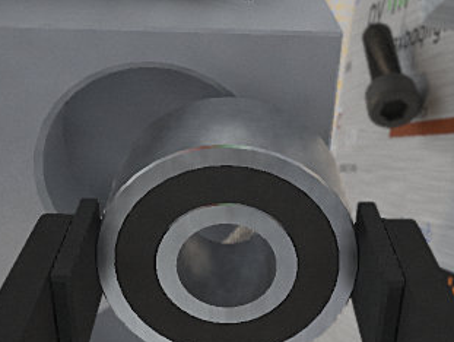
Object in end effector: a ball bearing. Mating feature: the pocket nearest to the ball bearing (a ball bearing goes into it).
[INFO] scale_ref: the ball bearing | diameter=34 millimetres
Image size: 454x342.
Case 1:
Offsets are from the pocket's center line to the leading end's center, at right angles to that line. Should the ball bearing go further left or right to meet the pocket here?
left
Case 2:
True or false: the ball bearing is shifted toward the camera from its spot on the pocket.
False
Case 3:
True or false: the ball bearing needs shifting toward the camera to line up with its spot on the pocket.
True
